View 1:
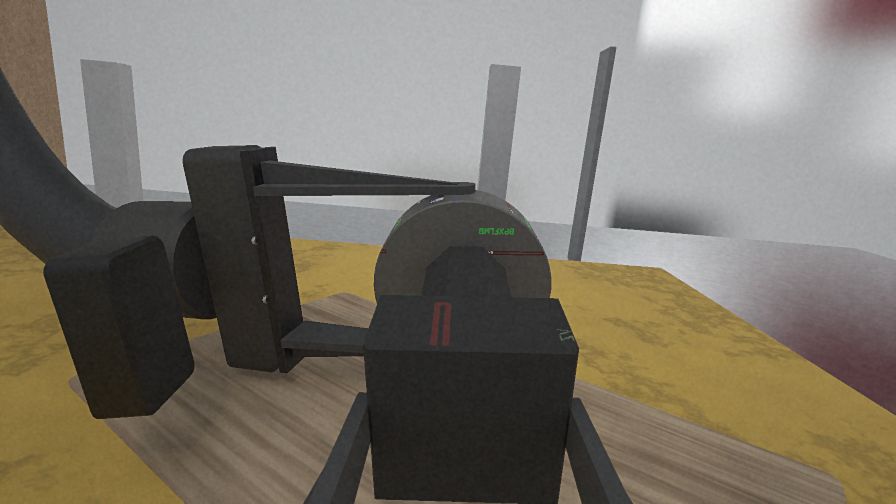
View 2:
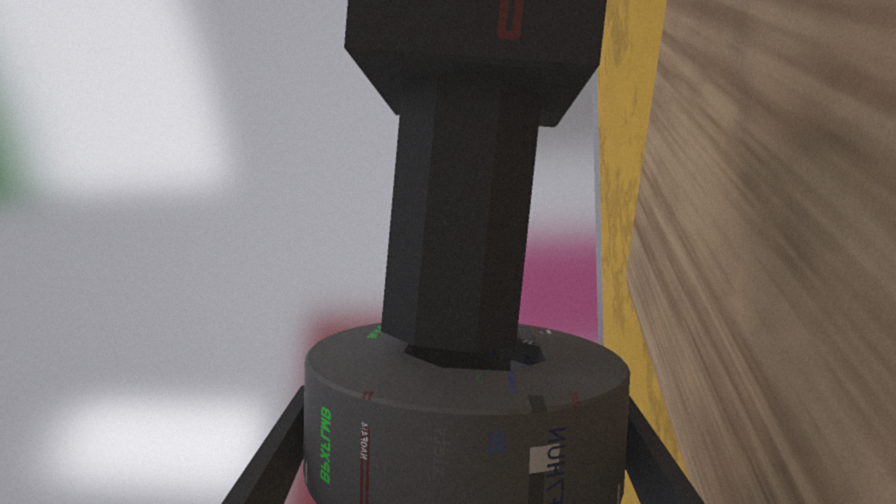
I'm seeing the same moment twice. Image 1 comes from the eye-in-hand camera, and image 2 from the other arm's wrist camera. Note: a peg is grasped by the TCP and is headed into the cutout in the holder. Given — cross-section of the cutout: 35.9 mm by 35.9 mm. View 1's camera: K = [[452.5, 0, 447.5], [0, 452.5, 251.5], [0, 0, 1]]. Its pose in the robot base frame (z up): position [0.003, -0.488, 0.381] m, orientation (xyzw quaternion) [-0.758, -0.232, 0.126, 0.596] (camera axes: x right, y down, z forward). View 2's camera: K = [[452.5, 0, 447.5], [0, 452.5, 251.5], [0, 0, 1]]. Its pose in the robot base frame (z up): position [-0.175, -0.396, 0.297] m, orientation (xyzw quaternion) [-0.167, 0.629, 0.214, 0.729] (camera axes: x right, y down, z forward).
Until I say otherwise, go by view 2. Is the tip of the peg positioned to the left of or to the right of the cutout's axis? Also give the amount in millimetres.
7 mm left
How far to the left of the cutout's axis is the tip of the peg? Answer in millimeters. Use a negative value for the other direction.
7
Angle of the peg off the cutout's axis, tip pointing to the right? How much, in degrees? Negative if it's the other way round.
-4
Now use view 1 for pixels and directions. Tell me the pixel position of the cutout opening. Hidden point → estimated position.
[465, 293]
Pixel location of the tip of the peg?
[465, 282]
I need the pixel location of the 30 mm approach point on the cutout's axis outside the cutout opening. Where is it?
[465, 324]
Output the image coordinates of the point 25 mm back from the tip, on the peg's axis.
[465, 310]
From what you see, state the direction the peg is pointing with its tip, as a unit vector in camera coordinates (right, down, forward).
[0.03, -0.38, 0.93]
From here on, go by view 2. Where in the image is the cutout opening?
[475, 348]
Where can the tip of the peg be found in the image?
[449, 332]
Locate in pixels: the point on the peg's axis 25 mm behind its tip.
[458, 240]
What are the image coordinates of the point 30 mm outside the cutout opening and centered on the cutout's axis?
[479, 237]
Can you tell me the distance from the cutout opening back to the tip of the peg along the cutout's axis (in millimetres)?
4
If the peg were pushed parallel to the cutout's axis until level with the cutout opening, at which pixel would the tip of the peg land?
[449, 346]
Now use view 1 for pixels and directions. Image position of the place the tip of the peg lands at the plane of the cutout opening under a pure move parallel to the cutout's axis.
[465, 279]
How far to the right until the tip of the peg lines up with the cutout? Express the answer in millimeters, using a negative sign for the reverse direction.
0
